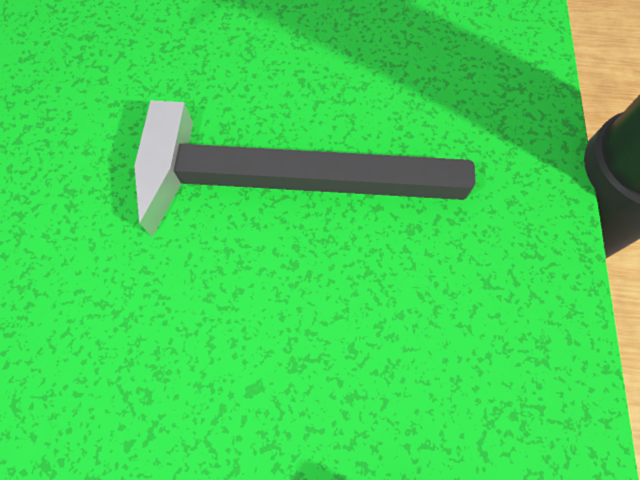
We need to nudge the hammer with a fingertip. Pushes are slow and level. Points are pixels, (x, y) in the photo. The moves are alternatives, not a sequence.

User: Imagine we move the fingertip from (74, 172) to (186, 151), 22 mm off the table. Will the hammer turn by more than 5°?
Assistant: No

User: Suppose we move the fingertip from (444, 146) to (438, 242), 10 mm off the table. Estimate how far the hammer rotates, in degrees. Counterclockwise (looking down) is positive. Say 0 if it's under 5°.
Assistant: -19

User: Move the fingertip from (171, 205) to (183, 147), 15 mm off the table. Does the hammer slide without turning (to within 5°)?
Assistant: Yes

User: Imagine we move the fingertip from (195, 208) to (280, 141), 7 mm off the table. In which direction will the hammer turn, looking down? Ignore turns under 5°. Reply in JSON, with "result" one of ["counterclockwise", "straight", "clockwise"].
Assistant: {"result": "counterclockwise"}

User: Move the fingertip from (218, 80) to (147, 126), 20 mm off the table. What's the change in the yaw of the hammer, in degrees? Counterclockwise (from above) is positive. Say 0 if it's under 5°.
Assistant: 27

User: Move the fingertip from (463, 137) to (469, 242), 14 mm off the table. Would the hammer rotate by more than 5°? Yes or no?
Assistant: Yes
